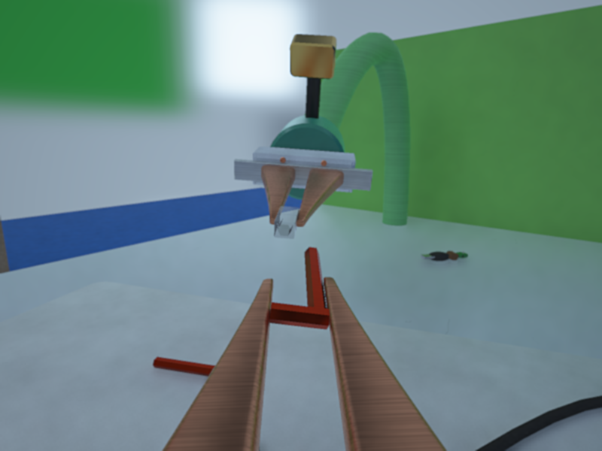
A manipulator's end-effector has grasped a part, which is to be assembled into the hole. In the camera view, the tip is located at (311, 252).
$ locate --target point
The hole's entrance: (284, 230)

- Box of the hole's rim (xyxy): [277, 224, 291, 236]
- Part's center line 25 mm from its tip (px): (314, 280)
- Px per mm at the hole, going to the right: 1.8
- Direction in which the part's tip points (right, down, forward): [-0.04, -0.39, 0.92]
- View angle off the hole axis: 25.9 degrees
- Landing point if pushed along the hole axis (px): (314, 234)
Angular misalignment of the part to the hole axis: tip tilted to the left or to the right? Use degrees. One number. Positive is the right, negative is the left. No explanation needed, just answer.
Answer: -6.3
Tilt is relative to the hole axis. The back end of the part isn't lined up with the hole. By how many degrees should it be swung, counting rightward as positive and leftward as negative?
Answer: -6.3°
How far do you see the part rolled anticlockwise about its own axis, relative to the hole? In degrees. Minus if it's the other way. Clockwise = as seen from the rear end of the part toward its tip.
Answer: -6.4
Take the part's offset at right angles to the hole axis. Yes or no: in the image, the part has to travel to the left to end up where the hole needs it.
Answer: Yes
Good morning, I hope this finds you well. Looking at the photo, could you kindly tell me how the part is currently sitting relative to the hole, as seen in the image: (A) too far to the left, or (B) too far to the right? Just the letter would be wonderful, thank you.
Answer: B
